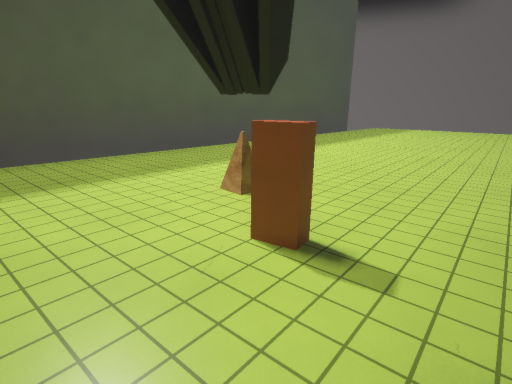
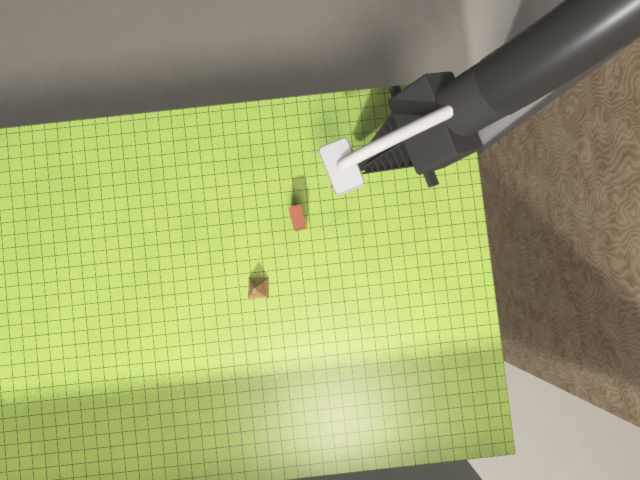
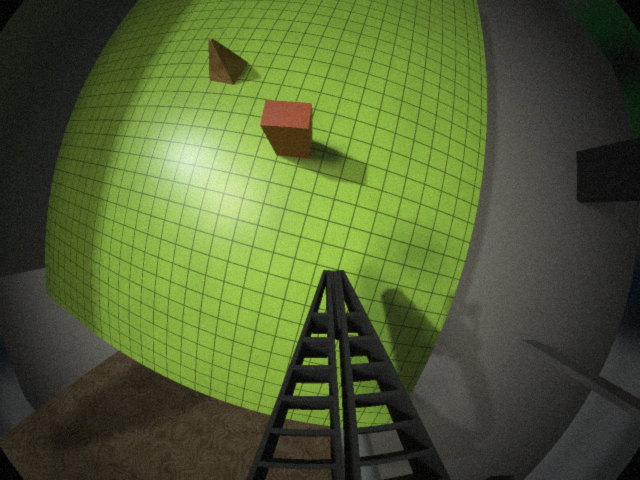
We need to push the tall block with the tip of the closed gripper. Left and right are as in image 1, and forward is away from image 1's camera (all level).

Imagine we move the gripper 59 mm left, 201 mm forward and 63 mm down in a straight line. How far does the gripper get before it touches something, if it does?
All the way
